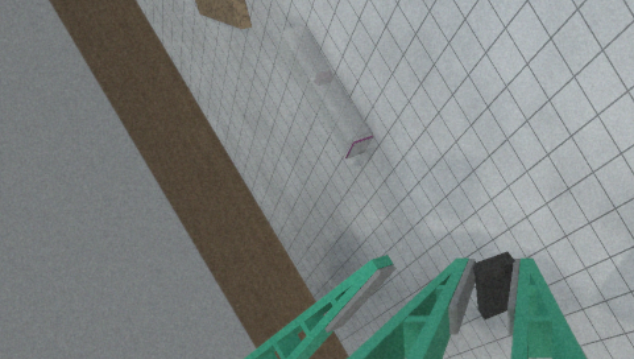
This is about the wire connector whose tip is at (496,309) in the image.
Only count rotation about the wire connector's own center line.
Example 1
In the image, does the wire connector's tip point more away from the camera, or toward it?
Away
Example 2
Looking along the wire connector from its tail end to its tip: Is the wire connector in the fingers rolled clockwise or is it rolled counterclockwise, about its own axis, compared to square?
Counterclockwise
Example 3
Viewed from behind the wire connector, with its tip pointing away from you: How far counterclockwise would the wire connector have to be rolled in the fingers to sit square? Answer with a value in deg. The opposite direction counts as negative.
-30
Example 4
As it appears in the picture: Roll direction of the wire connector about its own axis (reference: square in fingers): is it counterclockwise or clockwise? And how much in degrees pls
30 degrees counterclockwise
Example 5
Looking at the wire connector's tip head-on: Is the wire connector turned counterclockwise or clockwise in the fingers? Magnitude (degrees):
30 degrees clockwise
